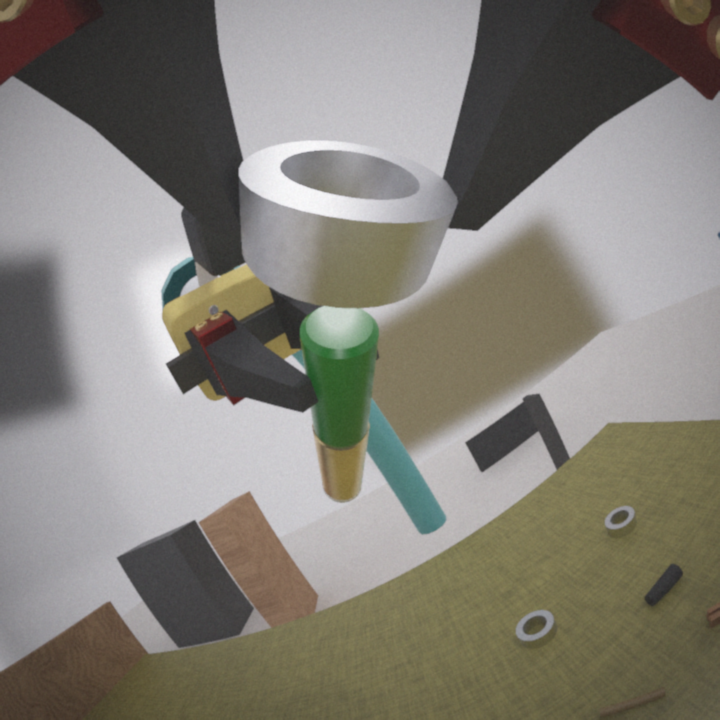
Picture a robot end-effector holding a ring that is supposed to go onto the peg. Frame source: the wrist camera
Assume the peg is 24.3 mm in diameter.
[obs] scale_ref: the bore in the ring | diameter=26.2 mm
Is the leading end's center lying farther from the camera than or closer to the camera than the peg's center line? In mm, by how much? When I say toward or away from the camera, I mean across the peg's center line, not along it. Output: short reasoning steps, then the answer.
Leading end at (338, 243), peg at (339, 324)
Gap along the axis ≈ 32.4 mm
Pushed straight on, it lands at (339, 347)
Its miss has a component of 23.4 px closer to the camera
Scale that way ≈ 2.4 px/mm
Offset = 23.4 / 2.4 = 9.8 mm
So: 9.8 mm closer
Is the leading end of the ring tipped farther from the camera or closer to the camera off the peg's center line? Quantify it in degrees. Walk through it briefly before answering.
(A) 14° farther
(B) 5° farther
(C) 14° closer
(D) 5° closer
Leading end at (338, 243)
10 mm back along its center line: (345, 202)
If it were straight, that would be at (338, 200)
The difference has a component of 1.4 px closer to the camera
At about 1.72 px/mm, that's 1.4 / 1.72 = 0.8 mm
Its rear end leans asin(0.8 / 10) = 5° that way, so its leading end points farther from the camera
So: B
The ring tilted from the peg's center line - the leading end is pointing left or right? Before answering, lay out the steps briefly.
Leading end at (338, 243)
10 mm back along its center line: (345, 202)
If it were straight, that would be at (338, 200)
The difference has a component of 6.6 px right
At about 5.08 px/mm, that's 6.6 / 5.08 = 1.3 mm
Its rear end leans asin(1.3 / 10) = 7° that way, so its leading end points left
So: left
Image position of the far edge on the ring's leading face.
(339, 203)
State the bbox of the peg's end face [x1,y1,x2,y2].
[305, 303, 372, 348]
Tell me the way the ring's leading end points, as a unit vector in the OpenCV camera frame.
[-0.17, 0.59, 0.79]
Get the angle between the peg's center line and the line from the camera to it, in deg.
48
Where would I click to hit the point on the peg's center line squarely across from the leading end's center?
(339, 225)
